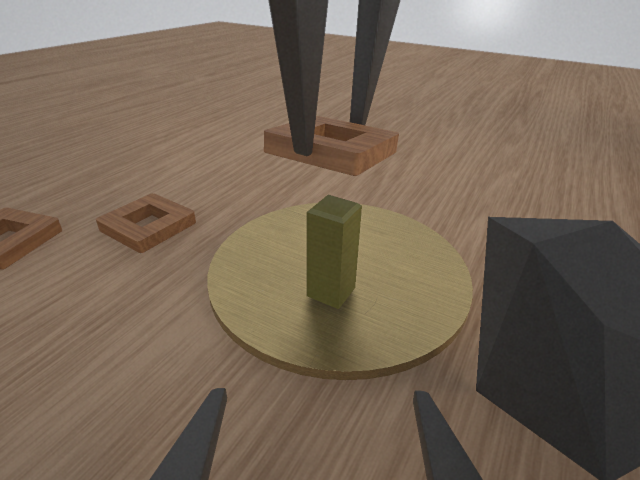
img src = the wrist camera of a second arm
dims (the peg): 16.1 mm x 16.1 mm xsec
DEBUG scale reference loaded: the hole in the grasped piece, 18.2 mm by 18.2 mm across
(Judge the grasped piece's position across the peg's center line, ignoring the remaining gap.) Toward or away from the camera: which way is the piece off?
Away from the camera
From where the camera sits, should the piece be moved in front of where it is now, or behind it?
in front
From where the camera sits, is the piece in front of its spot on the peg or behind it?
behind
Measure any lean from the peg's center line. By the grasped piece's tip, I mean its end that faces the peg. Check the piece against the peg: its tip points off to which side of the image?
Left
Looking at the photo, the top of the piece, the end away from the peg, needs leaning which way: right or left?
left
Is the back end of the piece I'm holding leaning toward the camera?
No.
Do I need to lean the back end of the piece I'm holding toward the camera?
Yes.
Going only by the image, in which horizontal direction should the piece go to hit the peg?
Rightward
